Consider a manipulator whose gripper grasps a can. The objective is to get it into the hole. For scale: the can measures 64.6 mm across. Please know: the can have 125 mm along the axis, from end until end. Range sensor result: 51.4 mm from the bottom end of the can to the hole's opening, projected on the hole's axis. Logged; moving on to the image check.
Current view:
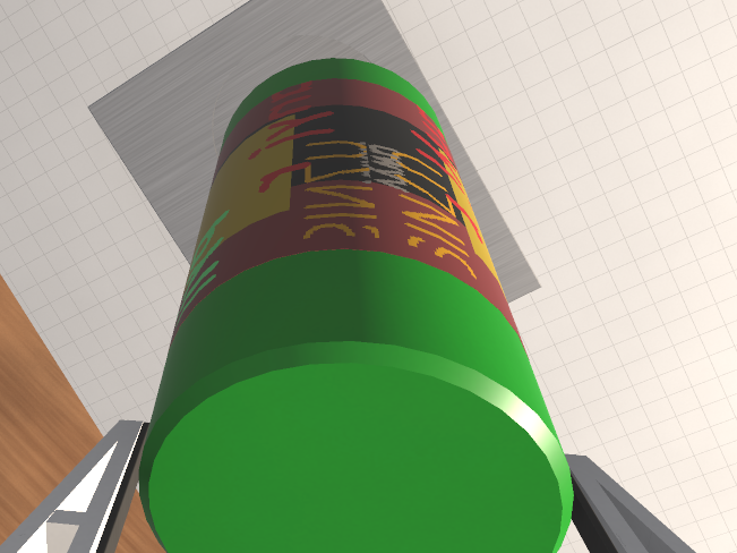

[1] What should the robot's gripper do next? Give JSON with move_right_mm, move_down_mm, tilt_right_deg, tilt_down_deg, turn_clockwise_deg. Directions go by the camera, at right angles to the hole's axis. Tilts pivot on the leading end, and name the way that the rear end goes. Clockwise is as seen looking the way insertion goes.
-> {"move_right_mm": -7.7, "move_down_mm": -2.1, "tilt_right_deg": 1, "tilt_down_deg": -14, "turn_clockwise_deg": 0}
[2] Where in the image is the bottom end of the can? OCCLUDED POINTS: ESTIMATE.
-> x=330, y=163
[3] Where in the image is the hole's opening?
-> x=302, y=128
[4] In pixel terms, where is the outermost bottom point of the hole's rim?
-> x=299, y=216
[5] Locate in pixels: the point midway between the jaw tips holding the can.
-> x=343, y=448
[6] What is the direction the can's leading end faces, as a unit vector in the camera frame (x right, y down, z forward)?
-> [0.14, -0.49, 0.86]
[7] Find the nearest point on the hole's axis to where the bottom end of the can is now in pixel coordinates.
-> x=304, y=155
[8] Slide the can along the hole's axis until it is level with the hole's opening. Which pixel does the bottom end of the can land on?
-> x=323, y=135
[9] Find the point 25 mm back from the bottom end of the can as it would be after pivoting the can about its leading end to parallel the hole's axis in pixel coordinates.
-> x=334, y=181
